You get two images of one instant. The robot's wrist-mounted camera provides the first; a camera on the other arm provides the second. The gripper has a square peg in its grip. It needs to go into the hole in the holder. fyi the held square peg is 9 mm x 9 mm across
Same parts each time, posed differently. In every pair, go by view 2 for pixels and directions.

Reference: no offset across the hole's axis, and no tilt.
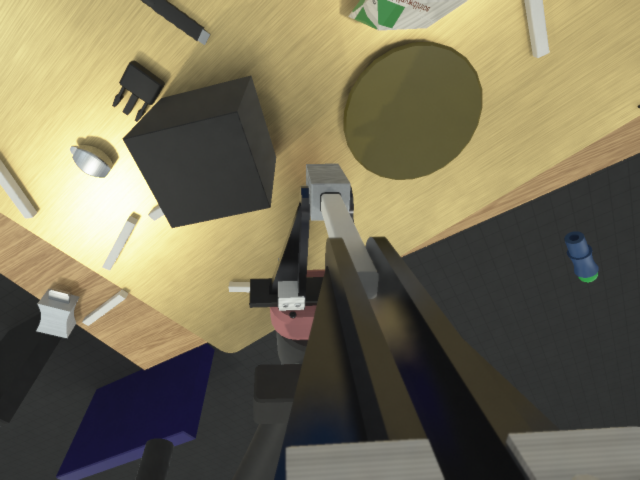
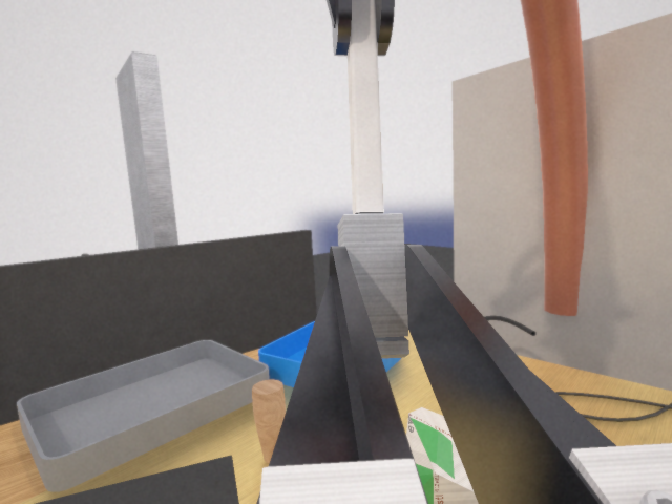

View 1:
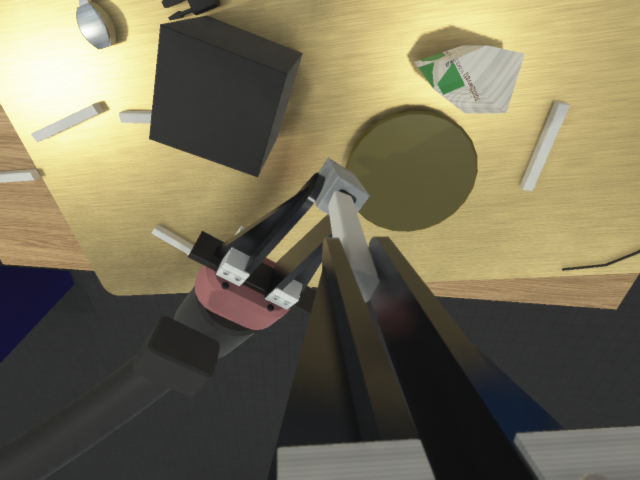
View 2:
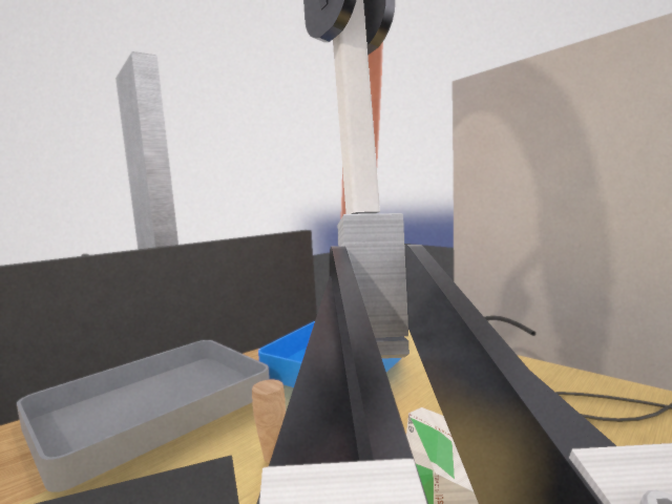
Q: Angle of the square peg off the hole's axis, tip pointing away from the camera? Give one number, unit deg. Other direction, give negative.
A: 3

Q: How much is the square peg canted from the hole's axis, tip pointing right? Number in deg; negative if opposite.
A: 2

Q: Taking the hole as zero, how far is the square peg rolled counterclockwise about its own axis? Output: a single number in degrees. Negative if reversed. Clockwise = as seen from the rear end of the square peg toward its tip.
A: 11

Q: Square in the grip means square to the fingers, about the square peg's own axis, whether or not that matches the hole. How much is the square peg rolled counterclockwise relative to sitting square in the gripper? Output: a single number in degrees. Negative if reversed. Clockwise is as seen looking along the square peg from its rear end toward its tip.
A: -21
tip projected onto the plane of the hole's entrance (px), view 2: (363, 218)
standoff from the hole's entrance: 0.1 cm

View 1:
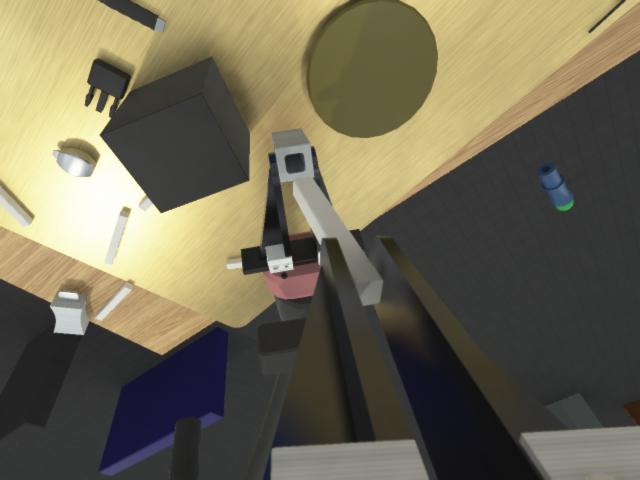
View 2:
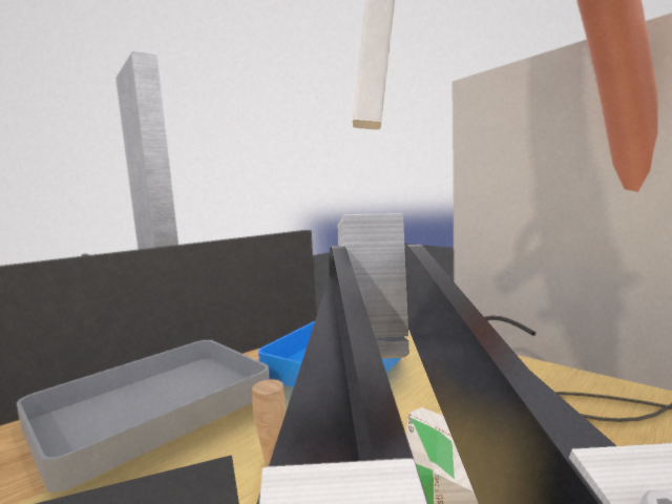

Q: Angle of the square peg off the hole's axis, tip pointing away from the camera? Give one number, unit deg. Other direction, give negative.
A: 6

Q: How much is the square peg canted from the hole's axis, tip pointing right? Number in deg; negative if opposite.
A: -8

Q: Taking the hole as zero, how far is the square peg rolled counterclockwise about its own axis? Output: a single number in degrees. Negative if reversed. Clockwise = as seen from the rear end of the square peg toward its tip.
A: -8

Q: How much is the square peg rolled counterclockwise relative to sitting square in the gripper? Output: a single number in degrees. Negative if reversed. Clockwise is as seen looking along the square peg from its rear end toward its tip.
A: -1
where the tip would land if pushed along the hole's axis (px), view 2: (370, 217)
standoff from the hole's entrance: 3.0 cm
